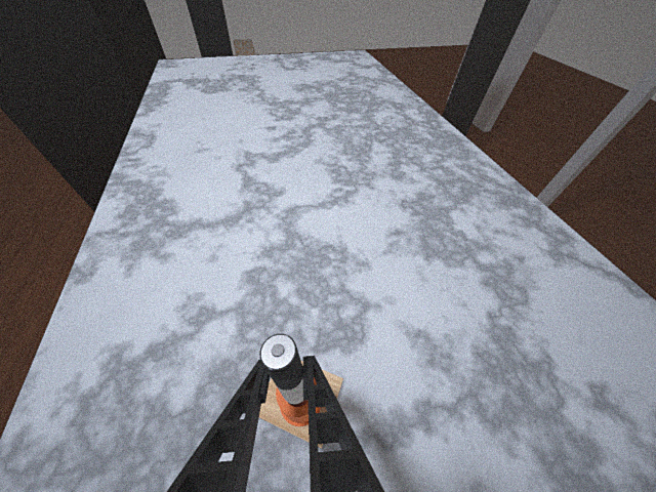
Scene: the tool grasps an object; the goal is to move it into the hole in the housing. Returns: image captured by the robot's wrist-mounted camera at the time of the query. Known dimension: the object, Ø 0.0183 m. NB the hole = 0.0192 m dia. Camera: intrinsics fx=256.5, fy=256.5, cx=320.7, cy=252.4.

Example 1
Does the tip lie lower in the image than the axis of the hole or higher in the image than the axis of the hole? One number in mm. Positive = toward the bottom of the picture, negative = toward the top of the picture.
0.0
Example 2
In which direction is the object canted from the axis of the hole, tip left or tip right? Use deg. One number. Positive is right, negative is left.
5
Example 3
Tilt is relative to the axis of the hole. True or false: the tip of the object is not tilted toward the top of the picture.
True
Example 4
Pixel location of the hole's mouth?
(297, 391)
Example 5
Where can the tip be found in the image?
(295, 388)
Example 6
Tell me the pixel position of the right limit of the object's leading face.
(308, 388)
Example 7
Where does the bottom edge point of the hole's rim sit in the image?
(297, 407)
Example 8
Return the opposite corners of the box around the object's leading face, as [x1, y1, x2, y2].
[282, 374, 308, 404]
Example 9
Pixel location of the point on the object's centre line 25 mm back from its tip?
(290, 377)
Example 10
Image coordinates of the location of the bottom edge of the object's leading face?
(294, 404)
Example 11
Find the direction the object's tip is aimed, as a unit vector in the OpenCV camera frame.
[0.06, 0.68, 0.74]
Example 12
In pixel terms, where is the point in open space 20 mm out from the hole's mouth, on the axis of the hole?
(296, 385)
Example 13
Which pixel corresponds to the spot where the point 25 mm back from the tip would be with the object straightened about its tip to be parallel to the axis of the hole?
(293, 380)
